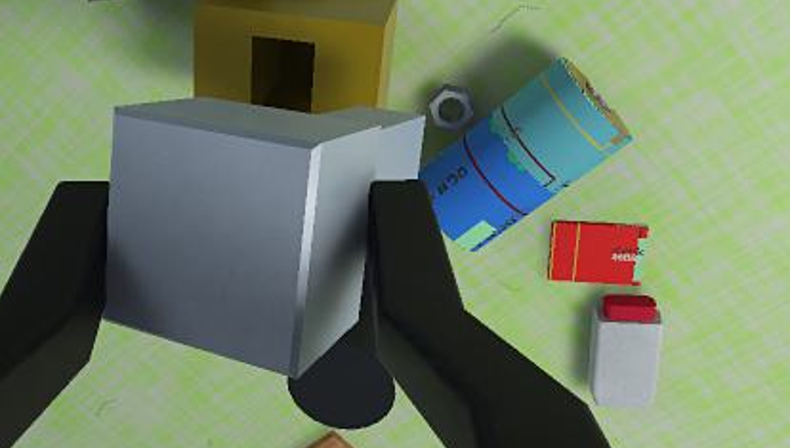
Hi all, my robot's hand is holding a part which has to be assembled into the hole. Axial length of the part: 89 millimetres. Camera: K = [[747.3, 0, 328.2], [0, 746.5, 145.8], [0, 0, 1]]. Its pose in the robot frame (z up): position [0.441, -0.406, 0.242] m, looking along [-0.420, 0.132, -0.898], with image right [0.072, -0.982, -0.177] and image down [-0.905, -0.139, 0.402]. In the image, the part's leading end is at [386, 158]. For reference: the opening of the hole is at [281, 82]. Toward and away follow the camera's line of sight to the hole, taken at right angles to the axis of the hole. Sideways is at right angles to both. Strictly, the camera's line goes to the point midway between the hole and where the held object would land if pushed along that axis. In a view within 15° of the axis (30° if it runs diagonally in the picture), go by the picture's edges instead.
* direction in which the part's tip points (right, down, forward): [0.38, -0.12, 0.92]
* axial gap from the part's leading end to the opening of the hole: 26.5 mm
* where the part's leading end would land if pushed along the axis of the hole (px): [396, 119]
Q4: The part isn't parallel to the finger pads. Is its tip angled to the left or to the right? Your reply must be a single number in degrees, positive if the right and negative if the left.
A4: 23.9
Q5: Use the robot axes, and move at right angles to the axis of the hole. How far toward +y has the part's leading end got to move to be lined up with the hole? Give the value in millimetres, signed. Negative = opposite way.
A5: 34.5
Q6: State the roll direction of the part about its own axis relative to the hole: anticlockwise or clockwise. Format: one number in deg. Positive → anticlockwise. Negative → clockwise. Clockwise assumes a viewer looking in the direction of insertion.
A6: 2.2
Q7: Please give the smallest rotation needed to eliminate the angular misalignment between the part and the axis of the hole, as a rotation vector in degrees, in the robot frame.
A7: [14, -14, 0]
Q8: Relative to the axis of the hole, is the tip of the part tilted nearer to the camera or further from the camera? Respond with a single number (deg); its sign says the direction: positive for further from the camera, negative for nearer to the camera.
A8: 9.4
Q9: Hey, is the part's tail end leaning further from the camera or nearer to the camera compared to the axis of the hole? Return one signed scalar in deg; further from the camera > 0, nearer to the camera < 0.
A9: -9.4
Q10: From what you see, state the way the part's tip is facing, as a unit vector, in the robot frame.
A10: [-0.25, -0.24, -0.94]
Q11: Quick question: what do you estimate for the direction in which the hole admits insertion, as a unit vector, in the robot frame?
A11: [0.00, 0.00, -1.00]
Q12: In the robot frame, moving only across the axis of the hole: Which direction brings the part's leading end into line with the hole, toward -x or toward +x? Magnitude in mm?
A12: +x, 6.8 mm
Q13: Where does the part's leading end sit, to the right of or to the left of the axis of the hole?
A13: right
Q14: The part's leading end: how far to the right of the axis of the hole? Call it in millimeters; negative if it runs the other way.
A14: 34.8
